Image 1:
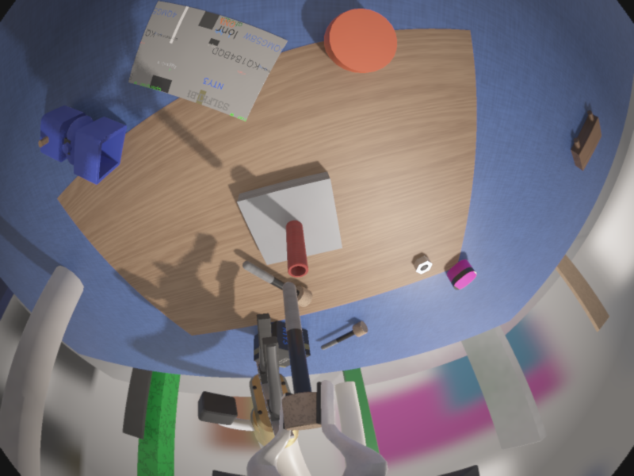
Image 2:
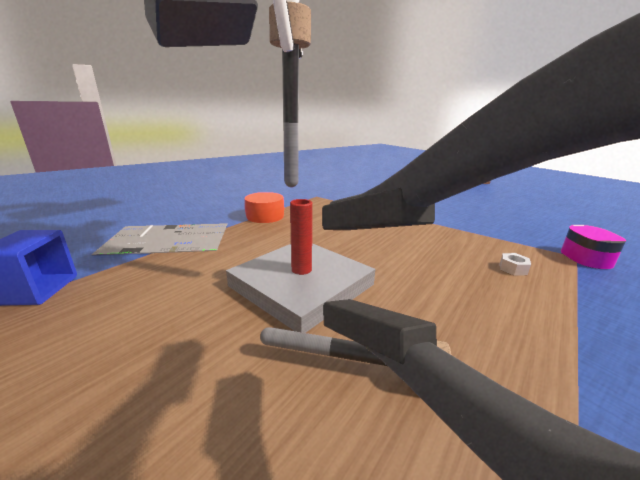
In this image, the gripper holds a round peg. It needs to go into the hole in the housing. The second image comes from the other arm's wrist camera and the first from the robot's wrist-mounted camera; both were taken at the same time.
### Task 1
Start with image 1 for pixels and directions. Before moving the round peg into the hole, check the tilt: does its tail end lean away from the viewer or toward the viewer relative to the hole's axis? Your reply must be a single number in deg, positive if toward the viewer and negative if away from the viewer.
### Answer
2
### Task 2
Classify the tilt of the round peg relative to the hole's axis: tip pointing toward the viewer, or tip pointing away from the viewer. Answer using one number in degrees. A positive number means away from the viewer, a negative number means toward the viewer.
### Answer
2
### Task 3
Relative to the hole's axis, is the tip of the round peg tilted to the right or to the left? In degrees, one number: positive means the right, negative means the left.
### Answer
-2
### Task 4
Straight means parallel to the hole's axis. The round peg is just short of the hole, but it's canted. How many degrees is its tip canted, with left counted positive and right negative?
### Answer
+2°
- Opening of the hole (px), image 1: x=298, y=271
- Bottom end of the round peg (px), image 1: x=288, y=283
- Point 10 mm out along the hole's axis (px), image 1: x=299, y=284
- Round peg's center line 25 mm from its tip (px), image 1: x=293, y=321
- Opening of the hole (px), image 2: x=301, y=201
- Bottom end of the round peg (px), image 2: x=291, y=187
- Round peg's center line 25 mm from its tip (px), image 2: x=291, y=136
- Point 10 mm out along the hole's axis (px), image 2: x=301, y=183
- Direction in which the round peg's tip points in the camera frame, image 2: [-0.03, 0.93, 0.36]
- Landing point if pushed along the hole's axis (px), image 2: x=291, y=203
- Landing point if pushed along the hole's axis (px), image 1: x=287, y=271
